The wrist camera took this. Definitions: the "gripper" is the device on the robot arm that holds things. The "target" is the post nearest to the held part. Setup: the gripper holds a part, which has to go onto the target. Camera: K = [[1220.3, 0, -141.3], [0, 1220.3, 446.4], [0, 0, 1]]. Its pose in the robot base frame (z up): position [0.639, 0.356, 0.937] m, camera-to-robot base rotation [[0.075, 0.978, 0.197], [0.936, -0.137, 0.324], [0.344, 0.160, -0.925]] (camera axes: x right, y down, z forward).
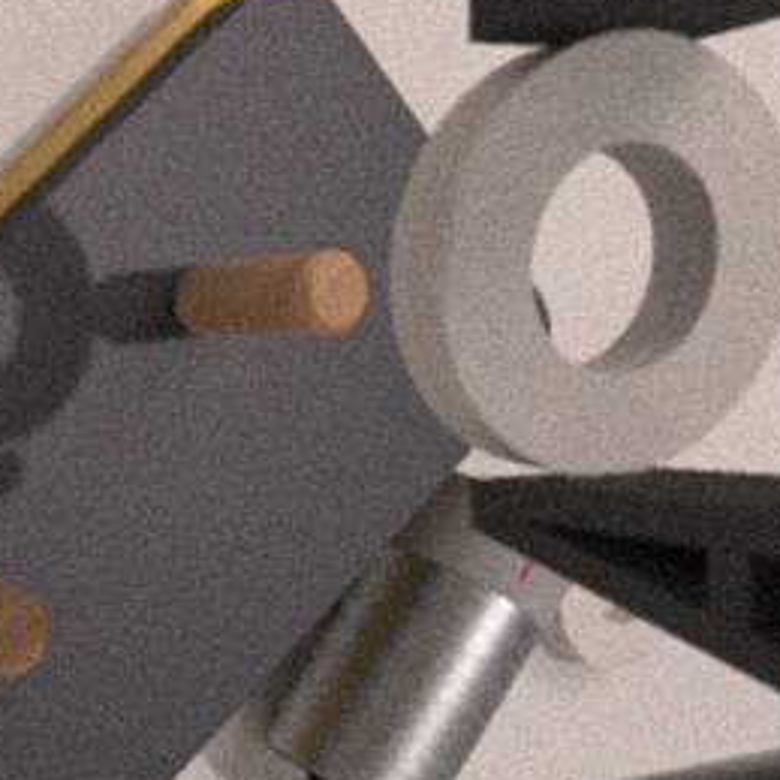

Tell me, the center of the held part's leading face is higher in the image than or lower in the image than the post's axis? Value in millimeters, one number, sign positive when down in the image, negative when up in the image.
-1.4

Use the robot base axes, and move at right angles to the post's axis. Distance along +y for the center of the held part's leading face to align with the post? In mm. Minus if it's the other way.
+4.1

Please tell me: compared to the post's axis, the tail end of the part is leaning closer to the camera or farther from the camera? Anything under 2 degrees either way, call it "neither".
neither

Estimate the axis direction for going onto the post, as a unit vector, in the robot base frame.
[0.09, 0.07, -0.99]

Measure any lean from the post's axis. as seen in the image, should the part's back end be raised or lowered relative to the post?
it should be raised.

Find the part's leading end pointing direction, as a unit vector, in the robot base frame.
[0.02, 0.08, -1.00]

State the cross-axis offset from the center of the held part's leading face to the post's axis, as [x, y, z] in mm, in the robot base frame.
[1.5, 4.1, 0.4]

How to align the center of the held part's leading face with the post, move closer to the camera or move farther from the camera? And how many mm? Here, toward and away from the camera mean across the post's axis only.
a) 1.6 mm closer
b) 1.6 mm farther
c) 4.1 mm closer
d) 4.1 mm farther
d

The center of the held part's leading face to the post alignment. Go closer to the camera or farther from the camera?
farther

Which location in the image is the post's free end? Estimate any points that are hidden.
(337,291)

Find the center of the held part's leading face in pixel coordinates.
(565,259)

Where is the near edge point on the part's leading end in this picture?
(387,272)

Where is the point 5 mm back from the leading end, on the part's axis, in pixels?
(619,259)

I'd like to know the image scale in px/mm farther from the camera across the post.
8.1

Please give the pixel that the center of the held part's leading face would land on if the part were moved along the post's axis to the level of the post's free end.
(303,281)

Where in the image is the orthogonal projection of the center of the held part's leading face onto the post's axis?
(606,274)

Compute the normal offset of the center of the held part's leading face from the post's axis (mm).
4.4
